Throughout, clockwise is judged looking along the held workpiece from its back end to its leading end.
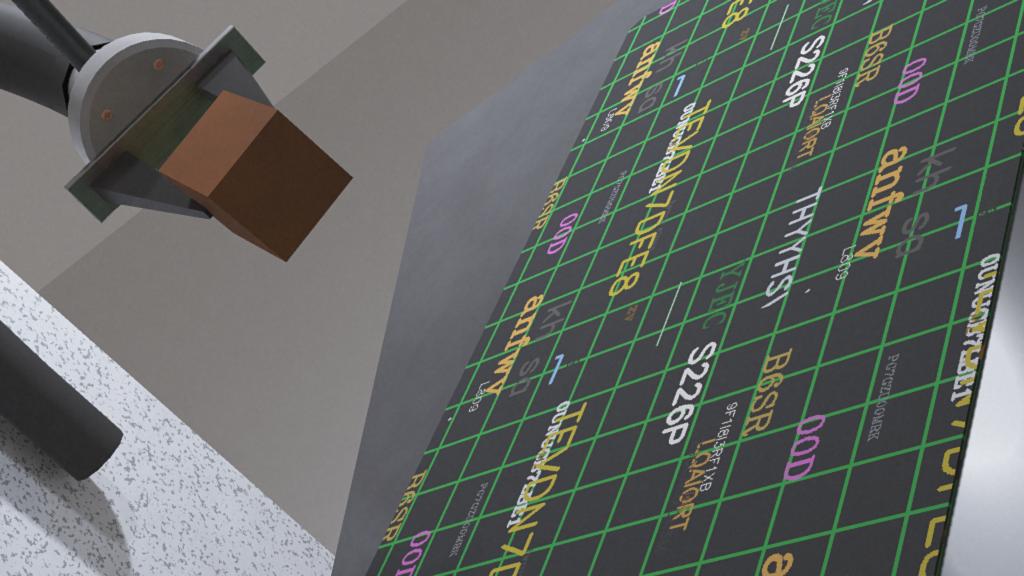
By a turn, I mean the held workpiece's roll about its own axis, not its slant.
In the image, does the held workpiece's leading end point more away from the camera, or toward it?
Toward
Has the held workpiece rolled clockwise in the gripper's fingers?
Yes
